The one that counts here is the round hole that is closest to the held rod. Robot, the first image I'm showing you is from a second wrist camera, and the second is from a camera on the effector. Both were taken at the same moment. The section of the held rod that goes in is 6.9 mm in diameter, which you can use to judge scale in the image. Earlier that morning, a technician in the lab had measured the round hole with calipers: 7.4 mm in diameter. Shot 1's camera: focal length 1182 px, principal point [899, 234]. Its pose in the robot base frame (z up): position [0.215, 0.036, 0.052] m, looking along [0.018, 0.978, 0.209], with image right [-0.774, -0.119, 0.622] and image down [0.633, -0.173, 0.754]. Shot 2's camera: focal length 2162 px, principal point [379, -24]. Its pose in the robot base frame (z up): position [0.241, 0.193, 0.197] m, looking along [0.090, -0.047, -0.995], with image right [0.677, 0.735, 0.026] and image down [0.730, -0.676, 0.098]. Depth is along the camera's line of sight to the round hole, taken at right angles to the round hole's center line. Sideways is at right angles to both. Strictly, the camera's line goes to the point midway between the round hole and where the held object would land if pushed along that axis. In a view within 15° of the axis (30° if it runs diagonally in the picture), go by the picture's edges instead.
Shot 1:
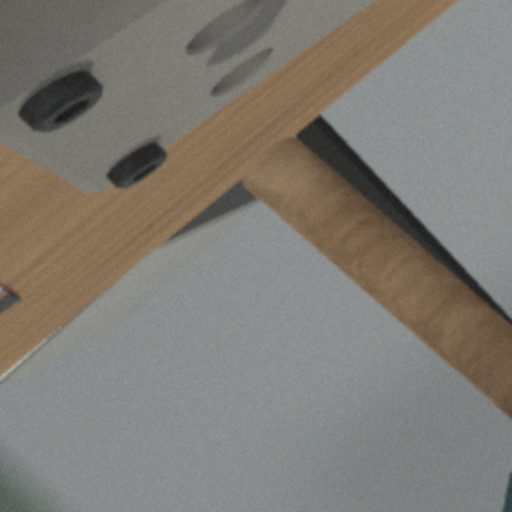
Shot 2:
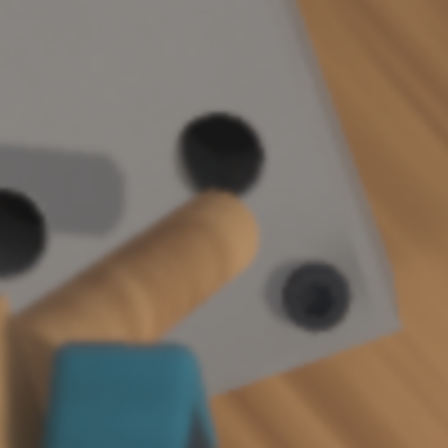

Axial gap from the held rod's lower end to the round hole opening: 9 mm
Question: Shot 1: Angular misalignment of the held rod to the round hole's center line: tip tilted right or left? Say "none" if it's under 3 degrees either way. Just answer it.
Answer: Left
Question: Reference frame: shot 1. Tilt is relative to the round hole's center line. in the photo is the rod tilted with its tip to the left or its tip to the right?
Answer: left
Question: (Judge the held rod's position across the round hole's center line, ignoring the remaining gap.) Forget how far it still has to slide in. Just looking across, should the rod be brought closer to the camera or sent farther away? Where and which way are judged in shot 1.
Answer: farther away
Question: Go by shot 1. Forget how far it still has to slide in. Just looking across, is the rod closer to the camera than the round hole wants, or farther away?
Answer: closer
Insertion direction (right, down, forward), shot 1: [-0.62, -0.75, -0.21]
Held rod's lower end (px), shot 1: [271, 162]
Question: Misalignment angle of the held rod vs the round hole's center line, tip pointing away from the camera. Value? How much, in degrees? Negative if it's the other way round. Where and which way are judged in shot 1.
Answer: 14
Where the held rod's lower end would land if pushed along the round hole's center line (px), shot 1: [206, 94]
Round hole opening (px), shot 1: [245, 71]
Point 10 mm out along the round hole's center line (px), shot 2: [212, 180]
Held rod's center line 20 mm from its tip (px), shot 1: [420, 292]
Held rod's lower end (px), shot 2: [216, 234]
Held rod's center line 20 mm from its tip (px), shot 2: [128, 299]
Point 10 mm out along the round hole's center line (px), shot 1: [315, 146]
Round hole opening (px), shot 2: [218, 157]
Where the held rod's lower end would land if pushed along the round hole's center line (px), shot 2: [221, 211]
